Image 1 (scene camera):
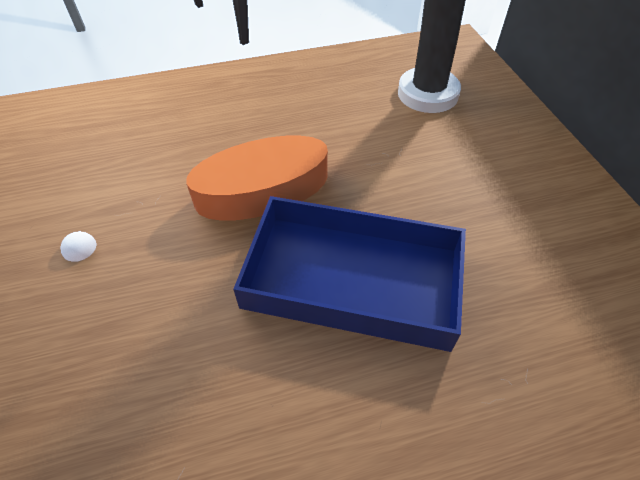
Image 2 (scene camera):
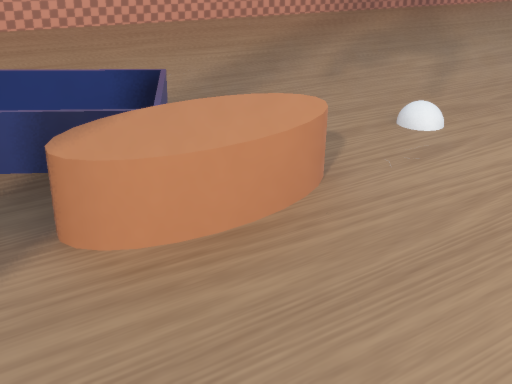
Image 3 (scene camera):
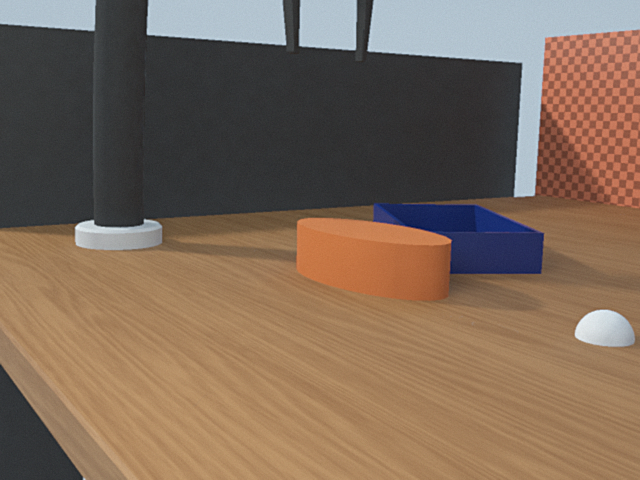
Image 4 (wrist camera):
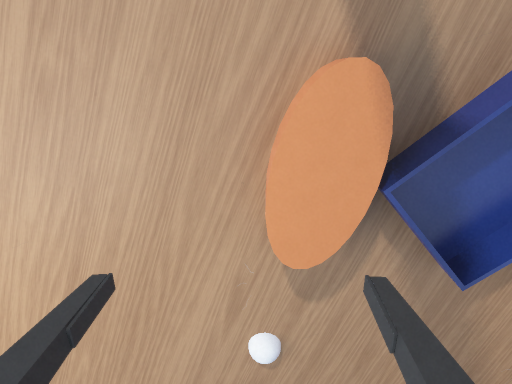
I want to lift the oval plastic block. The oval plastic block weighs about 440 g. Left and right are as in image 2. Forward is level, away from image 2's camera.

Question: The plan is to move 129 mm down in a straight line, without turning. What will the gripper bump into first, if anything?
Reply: Nothing
